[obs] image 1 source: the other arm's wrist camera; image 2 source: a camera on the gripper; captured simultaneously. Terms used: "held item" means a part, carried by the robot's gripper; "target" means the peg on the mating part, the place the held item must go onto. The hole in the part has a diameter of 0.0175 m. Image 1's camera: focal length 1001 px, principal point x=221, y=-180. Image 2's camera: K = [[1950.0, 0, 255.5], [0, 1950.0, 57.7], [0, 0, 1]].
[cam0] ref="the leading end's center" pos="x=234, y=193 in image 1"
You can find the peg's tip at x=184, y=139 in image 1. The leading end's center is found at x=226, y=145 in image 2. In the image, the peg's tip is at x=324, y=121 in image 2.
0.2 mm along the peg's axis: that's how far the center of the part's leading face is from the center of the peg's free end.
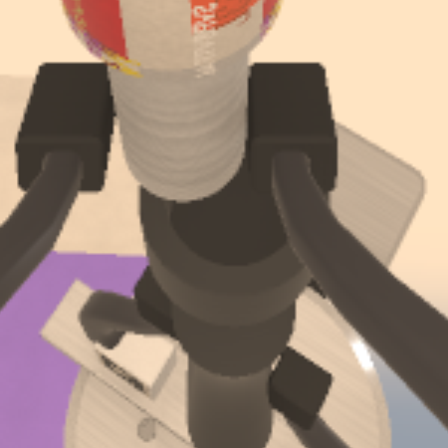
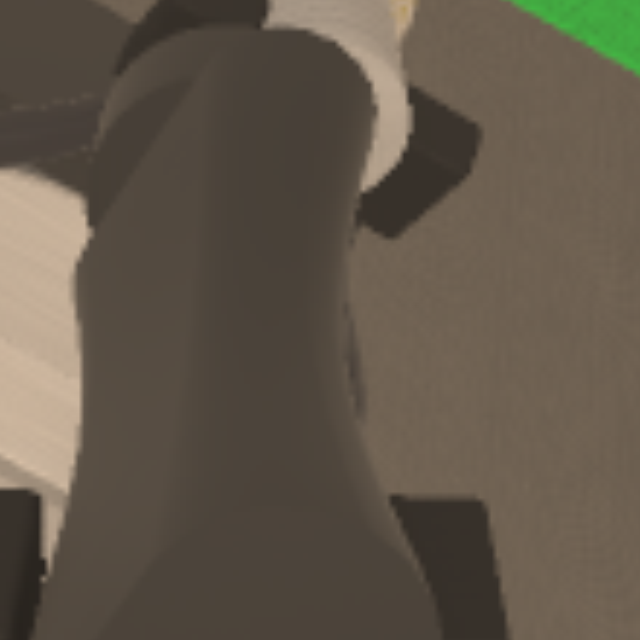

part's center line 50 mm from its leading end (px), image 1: x=231, y=303
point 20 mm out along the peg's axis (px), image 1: x=188, y=194
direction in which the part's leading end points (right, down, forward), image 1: [0.00, -0.65, -0.76]
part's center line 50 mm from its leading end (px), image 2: x=206, y=410
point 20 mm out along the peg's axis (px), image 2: x=329, y=206
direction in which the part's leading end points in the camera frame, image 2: [0.01, -0.33, 0.94]
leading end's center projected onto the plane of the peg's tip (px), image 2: x=226, y=145
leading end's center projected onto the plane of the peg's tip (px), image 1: x=234, y=193
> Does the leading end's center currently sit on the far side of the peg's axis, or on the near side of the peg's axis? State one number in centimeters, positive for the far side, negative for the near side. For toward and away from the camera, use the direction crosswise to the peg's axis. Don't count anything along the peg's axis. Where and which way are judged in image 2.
0.26
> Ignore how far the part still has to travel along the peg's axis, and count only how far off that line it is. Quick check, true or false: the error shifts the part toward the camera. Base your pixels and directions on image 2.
False
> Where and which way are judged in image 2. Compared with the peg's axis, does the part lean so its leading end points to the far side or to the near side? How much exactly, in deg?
0.0°
